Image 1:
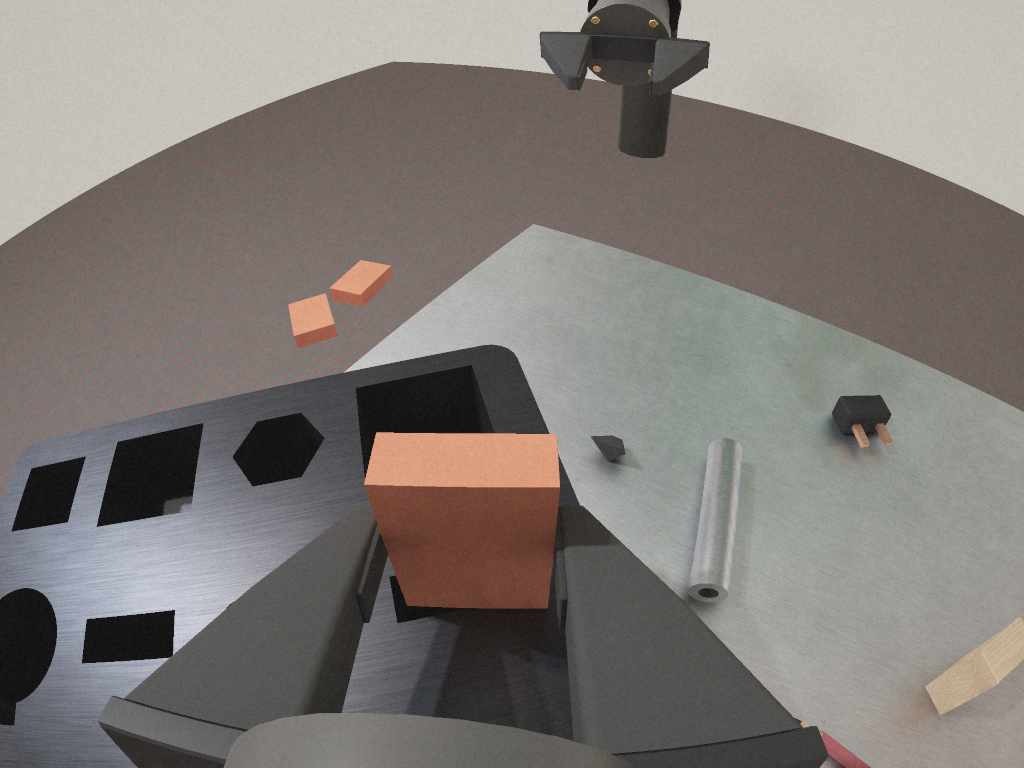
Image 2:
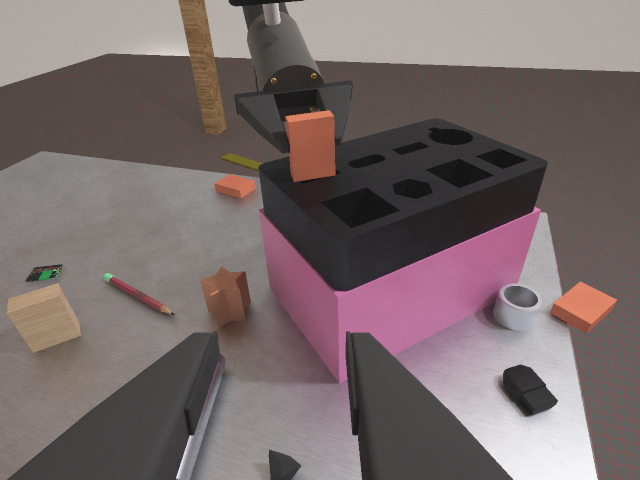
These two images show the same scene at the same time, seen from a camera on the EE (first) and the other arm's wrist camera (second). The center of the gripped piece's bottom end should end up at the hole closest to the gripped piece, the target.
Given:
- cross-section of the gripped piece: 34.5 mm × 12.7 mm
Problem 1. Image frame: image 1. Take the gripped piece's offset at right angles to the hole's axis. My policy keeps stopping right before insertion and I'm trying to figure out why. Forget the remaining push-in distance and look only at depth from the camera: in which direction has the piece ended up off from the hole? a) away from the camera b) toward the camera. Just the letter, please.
b
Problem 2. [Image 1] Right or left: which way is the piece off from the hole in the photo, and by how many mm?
Right, 4.1 mm
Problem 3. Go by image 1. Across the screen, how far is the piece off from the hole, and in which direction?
4.1 mm to the right
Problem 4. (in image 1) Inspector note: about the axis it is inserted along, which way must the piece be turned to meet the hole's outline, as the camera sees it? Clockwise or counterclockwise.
counterclockwise
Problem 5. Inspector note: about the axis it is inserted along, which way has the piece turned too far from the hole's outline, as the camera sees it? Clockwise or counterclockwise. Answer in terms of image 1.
clockwise
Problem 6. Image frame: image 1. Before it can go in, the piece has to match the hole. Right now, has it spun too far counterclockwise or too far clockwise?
clockwise
